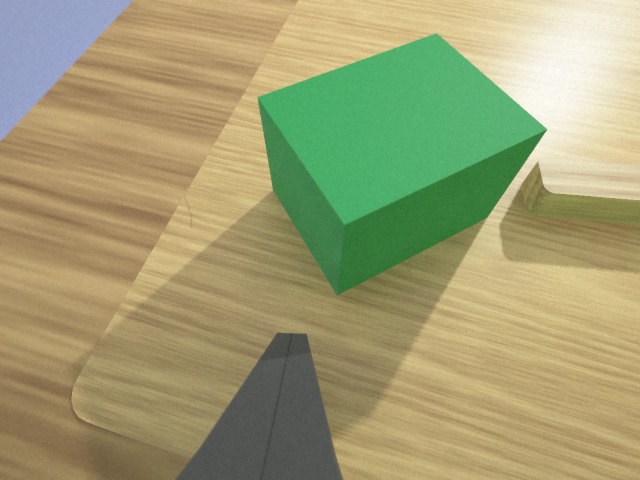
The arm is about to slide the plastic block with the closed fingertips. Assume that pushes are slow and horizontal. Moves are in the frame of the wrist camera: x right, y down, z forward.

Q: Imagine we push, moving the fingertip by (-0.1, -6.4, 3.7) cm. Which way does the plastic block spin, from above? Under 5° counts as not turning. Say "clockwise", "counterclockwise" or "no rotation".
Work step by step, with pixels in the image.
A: The push goes from (292, 344) to (296, 168).
In the image, it goes mostly up.
The center of mass is at (386, 164). Projected to the push's height, it's at (381, 186).
The push's line passes left of the center of mass.
Pushing up, left of the center of mass, turns it clockwise.
Answer: clockwise
